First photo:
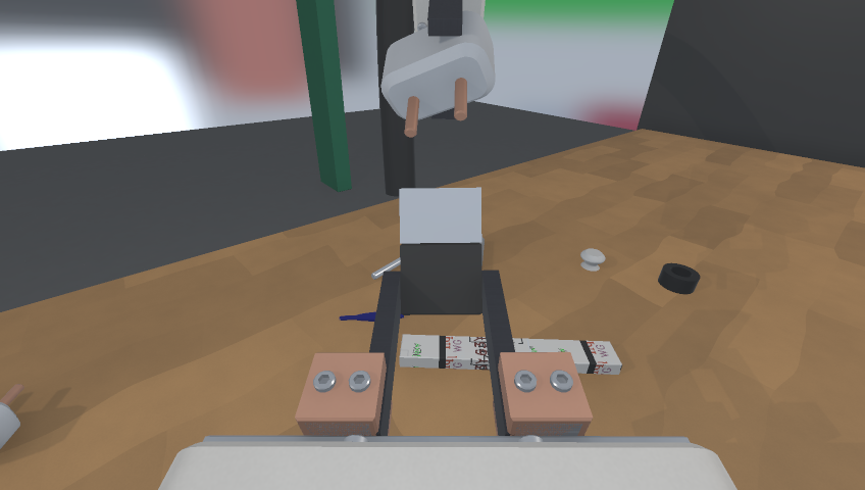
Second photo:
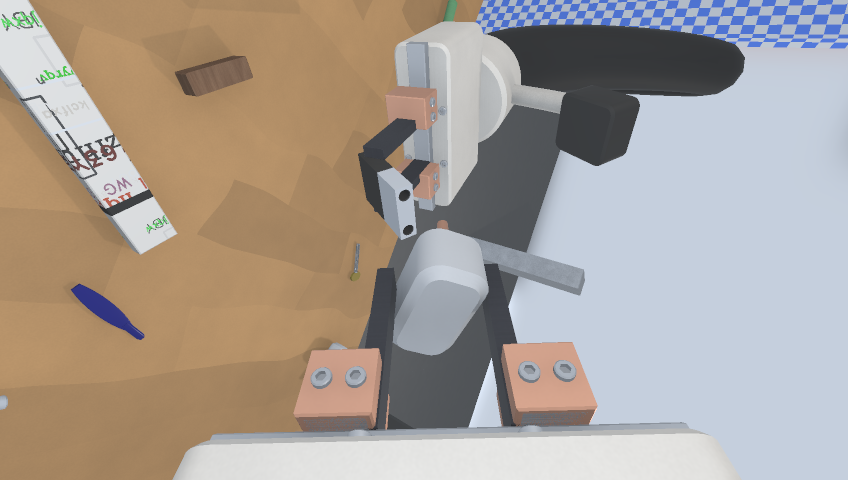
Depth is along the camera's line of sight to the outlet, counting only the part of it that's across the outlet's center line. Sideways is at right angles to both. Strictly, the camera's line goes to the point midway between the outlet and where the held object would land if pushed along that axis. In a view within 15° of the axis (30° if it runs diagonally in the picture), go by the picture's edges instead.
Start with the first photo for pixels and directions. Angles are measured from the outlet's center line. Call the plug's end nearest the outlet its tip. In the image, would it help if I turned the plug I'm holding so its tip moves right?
Yes
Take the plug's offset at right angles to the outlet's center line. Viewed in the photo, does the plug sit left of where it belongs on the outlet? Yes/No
Yes
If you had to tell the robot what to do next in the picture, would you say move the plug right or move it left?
I'd say move it right.
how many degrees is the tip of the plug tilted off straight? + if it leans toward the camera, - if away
+30°
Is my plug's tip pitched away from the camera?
No.
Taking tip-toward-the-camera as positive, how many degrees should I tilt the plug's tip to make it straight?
-30 degrees
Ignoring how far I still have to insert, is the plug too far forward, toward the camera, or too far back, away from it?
It's too far forward.
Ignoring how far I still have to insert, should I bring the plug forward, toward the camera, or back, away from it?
I should bring it back.
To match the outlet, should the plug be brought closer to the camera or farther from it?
Farther
